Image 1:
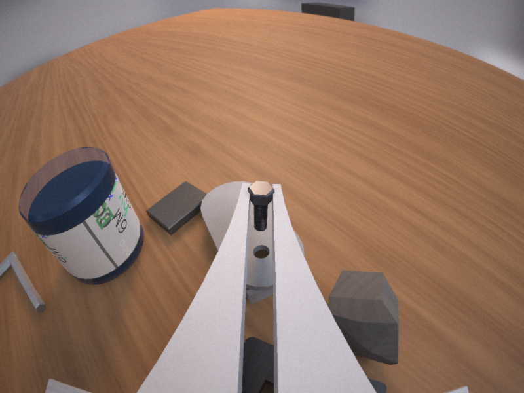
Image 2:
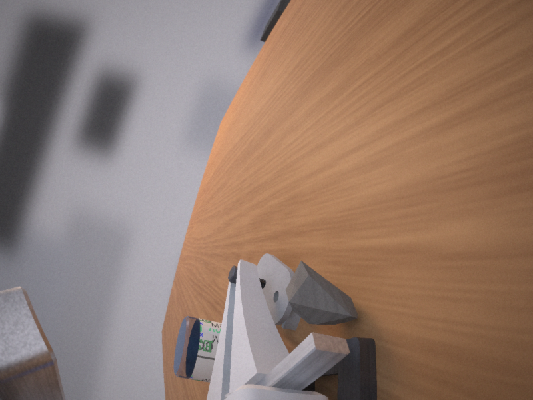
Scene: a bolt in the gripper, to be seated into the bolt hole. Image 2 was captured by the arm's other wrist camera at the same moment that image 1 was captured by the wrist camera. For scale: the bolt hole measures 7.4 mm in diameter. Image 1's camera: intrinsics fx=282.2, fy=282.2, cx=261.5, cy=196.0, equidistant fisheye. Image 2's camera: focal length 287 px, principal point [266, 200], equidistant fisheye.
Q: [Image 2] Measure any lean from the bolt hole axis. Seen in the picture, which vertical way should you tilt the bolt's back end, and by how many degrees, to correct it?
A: Down, 5°
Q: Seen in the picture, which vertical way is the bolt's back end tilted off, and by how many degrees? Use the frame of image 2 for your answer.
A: Up, 5°
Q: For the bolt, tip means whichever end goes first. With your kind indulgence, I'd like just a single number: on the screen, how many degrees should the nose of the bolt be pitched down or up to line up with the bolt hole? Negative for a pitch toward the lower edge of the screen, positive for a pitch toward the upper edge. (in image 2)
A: +5°
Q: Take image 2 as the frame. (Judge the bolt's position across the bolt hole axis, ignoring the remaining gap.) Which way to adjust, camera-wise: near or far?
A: Near.
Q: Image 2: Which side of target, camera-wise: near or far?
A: Far.
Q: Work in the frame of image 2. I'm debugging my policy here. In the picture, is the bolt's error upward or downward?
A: Upward
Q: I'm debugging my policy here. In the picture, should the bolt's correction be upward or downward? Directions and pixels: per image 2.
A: Downward
